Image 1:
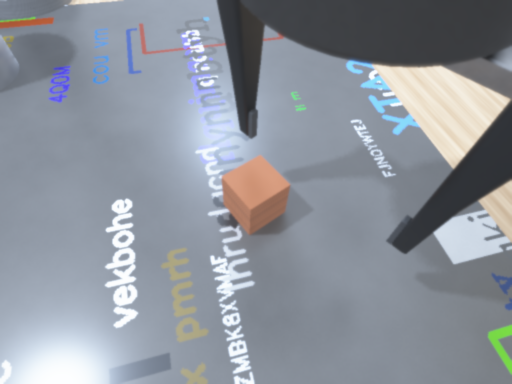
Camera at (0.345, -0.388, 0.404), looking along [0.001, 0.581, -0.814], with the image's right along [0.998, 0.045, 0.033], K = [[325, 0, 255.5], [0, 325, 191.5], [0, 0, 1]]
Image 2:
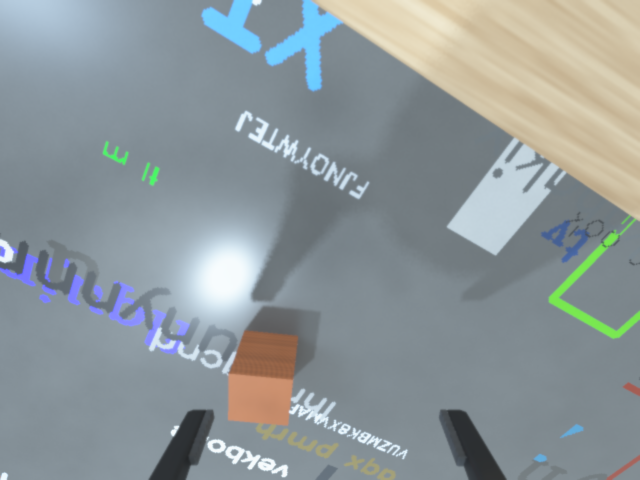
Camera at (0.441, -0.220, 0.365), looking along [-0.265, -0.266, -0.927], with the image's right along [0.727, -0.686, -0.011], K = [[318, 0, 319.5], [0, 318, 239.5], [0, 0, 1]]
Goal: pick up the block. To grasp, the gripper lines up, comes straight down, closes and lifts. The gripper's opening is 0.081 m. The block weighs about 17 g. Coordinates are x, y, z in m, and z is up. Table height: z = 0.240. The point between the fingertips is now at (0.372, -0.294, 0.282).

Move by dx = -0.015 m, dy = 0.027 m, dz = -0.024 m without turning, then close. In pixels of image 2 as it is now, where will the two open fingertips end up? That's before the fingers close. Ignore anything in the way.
(160, 344) and (352, 344)

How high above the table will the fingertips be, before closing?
0.017 m

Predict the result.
The fingers miss it, and close on air.
